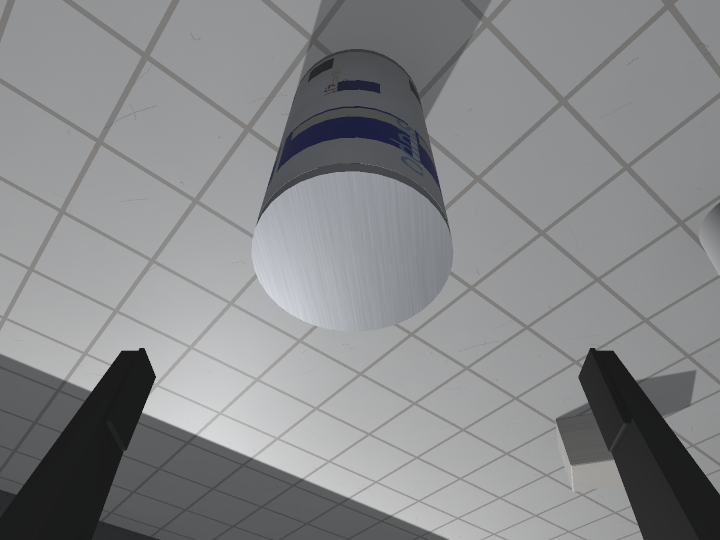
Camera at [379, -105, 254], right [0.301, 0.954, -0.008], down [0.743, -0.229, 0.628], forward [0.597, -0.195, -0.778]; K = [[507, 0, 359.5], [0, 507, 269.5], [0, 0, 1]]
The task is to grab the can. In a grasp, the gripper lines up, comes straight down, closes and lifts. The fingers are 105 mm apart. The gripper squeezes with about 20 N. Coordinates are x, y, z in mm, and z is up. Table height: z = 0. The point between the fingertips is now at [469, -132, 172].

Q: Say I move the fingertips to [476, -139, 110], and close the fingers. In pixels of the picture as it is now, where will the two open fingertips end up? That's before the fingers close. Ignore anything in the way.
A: [202, 240] and [504, 240]

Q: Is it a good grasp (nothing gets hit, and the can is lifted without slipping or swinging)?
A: Yes.

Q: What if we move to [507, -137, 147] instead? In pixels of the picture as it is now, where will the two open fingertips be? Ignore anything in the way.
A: [225, 378] and [547, 379]

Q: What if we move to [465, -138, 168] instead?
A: [125, 342] and [552, 342]

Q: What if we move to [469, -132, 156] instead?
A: [170, 315] and [563, 315]
